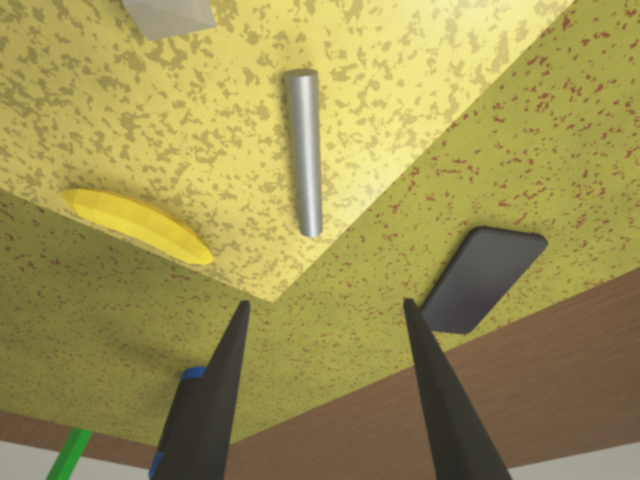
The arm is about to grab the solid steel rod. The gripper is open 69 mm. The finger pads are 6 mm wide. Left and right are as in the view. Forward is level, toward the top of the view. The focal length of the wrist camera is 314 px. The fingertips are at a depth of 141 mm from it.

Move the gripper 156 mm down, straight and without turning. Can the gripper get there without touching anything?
No.

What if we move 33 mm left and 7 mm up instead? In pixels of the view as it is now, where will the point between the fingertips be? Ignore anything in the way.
(250, 314)

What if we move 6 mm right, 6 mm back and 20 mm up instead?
(341, 350)

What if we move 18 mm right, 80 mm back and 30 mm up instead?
(357, 438)

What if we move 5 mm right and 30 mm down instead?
(336, 255)

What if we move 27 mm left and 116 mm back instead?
(285, 407)

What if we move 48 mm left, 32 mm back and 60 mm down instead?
(251, 259)

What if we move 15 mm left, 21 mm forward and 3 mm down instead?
(290, 265)

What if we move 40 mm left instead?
(237, 302)
